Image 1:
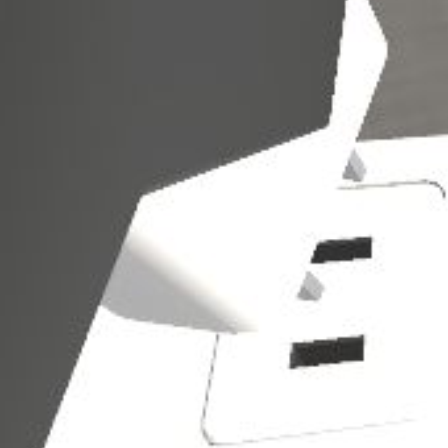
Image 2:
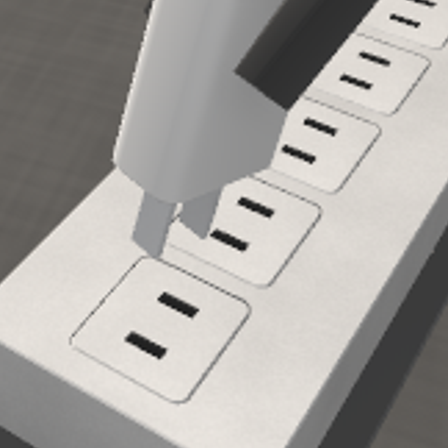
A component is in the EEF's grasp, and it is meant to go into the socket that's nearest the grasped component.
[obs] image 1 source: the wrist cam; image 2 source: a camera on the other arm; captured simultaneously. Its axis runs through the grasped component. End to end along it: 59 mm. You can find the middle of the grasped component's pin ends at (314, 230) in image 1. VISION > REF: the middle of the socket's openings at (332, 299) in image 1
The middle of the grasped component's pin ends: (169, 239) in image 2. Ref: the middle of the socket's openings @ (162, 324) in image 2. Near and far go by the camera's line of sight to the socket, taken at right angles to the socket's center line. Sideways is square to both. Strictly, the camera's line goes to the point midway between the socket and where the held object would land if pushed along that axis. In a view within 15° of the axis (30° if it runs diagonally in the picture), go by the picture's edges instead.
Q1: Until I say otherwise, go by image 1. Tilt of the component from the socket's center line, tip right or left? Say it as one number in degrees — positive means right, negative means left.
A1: 7

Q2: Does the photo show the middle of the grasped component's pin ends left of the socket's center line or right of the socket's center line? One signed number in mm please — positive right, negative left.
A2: 0.8

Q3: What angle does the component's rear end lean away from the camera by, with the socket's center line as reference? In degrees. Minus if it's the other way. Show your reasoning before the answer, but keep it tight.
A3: If it were straight, the component would be seen about 33° from end-on
It's seen about 28° from end-on
Its rear end leans 33 - 28 = 5° closer to the camera, so its tip points farther from the camera
Answer: -5

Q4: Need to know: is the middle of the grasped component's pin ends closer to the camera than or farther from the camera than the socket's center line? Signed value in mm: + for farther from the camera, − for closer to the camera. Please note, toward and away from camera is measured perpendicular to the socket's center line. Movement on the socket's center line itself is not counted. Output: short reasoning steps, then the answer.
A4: Image 1: tip at (314, 230), socket at (332, 299)
Image 2: tip at (169, 239), socket at (162, 324)
Let g be the gap along the axis, d the offset away from image 1's camera, and s the offset to the right in image 1
s ≈ 0.8 mm
In image 1 it looks 7.2 mm out along the axis: 0.49 g + 0.87 d - 0.01 s = 7.2
In image 2 it looks 15.1 mm out along the axis: 0.7 g - 0.72 d + 0.01 s = 15.1
Solving: g = 19.0 mm, d = -2.4 mm
Answer: -2.4

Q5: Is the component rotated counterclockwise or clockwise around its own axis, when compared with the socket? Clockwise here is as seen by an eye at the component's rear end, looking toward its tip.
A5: Clockwise

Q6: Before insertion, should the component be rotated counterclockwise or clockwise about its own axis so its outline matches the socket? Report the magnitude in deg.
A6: Counterclockwise, 16°

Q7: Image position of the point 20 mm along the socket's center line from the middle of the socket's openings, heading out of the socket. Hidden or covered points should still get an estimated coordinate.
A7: (297, 210)

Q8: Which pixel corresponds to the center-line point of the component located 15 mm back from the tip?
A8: (265, 170)

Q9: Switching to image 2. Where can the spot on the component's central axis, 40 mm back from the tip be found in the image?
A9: (224, 54)

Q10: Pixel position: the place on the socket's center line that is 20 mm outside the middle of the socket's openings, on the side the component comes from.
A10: (172, 246)

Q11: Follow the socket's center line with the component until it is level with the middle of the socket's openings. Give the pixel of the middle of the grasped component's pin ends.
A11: (159, 314)

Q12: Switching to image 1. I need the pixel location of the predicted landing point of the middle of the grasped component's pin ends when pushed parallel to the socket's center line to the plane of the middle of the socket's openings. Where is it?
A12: (346, 313)

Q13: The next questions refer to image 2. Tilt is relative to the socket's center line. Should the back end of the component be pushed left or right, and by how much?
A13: Left, 8°
